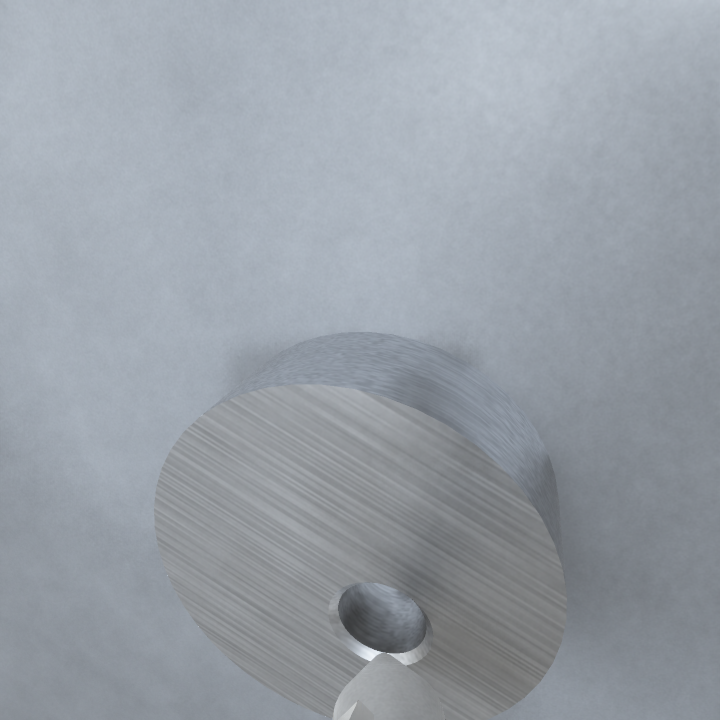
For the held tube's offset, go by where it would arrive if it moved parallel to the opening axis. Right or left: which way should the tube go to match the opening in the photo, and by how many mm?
Left, 4 mm
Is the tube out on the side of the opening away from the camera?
Yes
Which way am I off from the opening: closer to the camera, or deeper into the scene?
Deeper into the scene.
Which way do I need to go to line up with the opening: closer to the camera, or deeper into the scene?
Closer to the camera.
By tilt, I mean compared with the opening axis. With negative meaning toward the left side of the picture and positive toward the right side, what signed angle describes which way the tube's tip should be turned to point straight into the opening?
+11°
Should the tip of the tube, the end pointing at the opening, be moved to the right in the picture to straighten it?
Yes
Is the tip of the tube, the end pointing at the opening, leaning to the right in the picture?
No
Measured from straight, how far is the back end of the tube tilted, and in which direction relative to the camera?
25°, toward the camera
